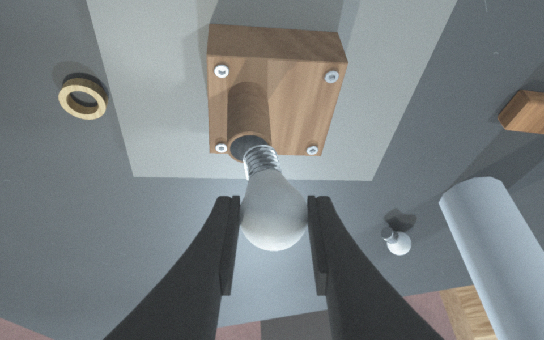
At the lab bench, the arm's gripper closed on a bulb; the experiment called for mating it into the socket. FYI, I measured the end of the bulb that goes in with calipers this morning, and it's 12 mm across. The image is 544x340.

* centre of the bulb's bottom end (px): [259, 155]
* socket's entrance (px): [249, 149]
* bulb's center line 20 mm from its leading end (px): [270, 201]
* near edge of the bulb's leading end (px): [259, 143]
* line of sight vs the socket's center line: 45.7°
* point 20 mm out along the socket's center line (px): [250, 194]
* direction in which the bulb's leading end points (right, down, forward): [-0.19, -0.74, 0.64]
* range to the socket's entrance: 13.2 cm
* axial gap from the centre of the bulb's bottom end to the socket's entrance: 3 mm
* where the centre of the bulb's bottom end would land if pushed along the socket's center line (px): [259, 149]
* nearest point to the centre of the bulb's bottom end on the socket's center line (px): [249, 155]
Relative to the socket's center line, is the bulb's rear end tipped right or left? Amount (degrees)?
7.1° right
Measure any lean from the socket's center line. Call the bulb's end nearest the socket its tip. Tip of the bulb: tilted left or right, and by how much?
Left by 7.1°
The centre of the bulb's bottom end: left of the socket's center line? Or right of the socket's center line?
right
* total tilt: 7.1°
